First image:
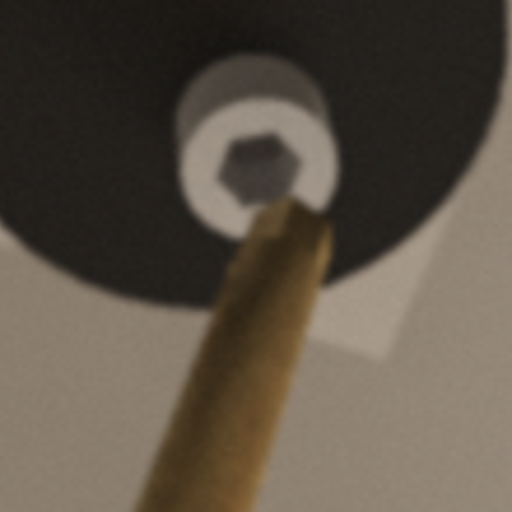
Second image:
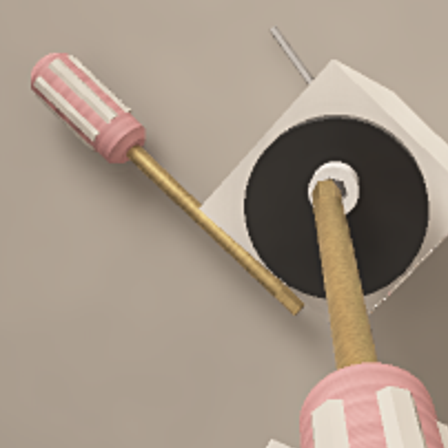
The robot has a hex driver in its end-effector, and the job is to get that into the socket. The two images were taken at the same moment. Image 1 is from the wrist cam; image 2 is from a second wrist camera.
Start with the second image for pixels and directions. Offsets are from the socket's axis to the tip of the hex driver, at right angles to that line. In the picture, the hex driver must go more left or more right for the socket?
More right
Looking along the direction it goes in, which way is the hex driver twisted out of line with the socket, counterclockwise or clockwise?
It's twisted 17° counterclockwise out of line.
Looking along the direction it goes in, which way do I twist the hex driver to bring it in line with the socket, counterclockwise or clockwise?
Twist it 17° clockwise.
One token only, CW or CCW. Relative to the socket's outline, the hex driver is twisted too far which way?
CCW
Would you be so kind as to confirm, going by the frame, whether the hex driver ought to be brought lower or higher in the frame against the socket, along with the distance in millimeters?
Lower, 1.5 mm
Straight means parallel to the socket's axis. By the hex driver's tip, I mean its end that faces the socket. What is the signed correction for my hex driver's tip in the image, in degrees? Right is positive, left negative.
7°
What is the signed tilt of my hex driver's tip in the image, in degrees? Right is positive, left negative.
-7°
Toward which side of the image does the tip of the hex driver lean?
Left
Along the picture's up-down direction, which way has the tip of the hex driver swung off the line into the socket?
Upward
